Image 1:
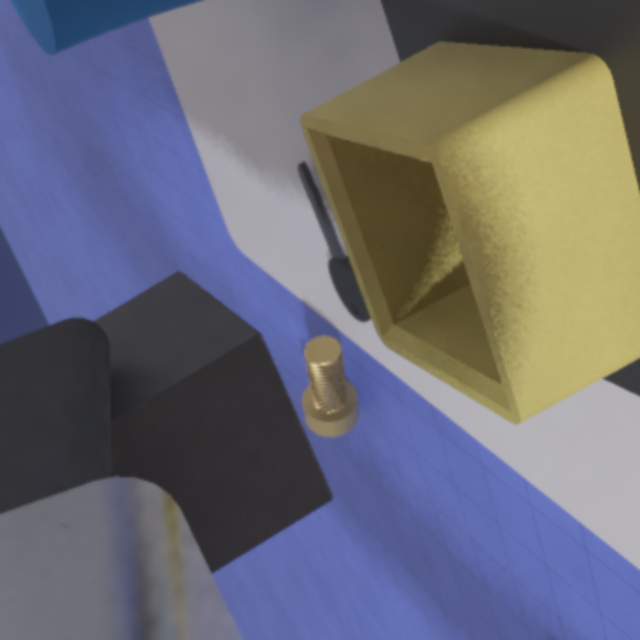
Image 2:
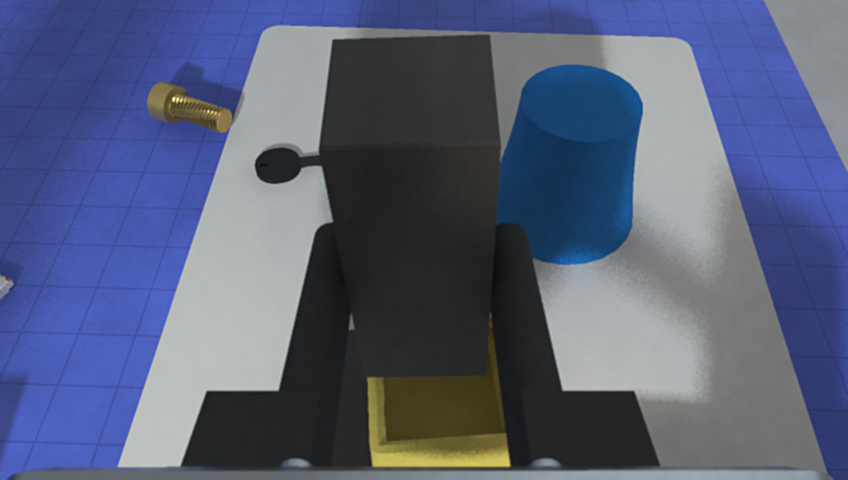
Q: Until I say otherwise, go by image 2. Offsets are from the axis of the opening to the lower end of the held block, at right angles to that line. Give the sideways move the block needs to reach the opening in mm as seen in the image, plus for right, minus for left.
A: +5.8 mm
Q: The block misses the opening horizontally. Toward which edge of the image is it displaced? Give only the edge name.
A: left
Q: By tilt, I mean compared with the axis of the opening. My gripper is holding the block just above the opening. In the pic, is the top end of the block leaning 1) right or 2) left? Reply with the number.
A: 2
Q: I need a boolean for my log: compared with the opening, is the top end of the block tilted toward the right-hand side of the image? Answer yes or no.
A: no
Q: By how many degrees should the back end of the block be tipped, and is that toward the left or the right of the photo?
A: 2°, toward the right.
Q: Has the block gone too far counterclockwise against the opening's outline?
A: No
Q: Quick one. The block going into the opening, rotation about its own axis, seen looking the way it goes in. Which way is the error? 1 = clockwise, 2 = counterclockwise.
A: 1
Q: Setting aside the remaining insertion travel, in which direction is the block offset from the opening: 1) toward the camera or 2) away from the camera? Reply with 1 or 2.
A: 1
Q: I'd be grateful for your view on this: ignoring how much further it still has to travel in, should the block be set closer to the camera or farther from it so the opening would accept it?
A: farther
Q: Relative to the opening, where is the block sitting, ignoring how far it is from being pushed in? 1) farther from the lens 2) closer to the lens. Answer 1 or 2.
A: 2
